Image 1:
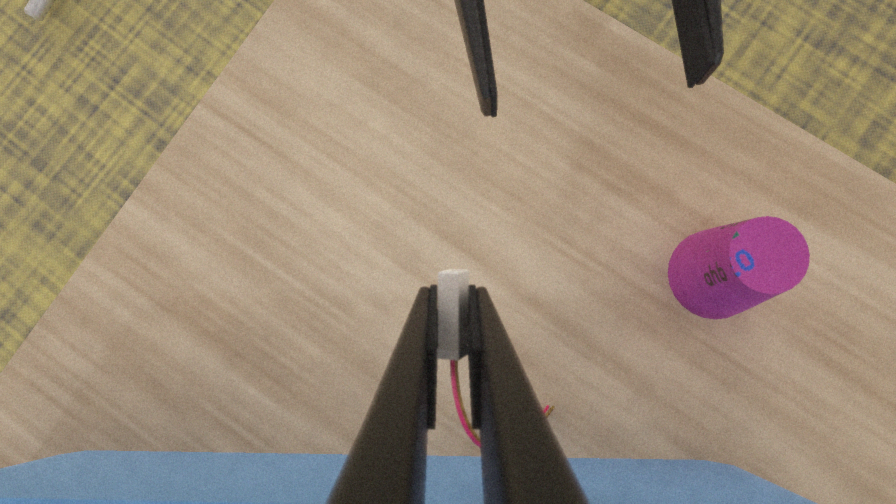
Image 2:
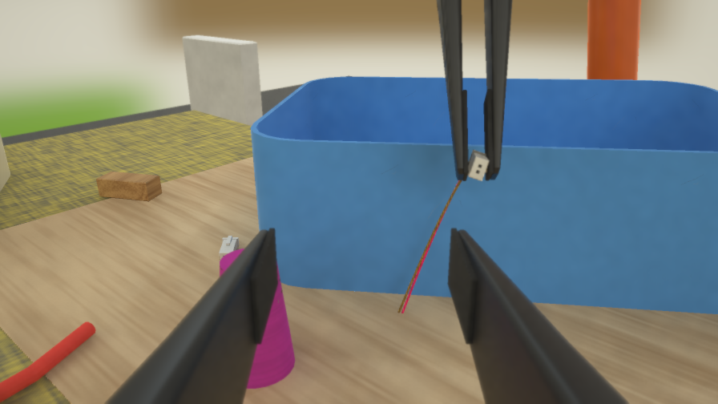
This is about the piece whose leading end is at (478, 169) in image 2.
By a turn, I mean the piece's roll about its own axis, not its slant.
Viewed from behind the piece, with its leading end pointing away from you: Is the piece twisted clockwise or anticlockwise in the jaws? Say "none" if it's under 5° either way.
Anticlockwise
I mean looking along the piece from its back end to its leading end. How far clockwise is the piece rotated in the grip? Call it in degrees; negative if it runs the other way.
-20
